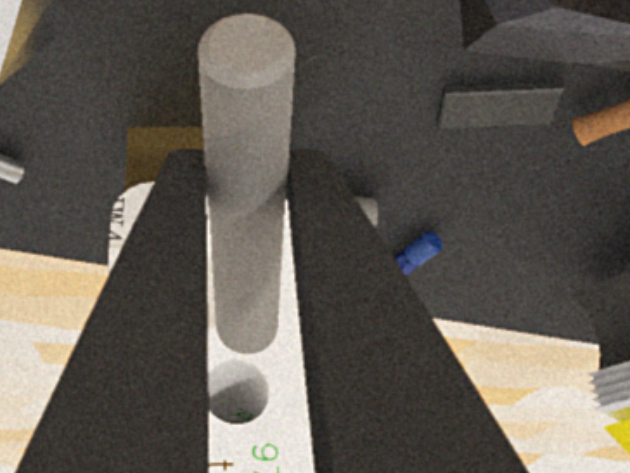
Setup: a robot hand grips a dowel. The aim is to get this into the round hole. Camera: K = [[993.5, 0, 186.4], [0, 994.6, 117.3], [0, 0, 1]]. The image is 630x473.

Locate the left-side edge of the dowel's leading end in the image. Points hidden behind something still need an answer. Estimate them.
[223, 325]

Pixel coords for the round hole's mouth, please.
[236, 391]

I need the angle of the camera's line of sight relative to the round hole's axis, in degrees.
20.1

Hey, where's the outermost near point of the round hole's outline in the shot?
[233, 424]

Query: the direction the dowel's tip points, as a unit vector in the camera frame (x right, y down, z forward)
[0.05, 0.58, 0.81]

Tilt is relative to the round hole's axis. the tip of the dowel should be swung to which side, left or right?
left

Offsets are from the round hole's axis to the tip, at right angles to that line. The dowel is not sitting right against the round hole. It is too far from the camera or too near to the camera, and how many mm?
Too far from the camera, by 6 mm.

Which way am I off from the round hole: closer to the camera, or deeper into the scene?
Deeper into the scene.

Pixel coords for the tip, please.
[247, 327]

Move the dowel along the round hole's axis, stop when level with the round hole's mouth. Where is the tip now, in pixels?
[244, 358]

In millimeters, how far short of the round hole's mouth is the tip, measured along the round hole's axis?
14 mm
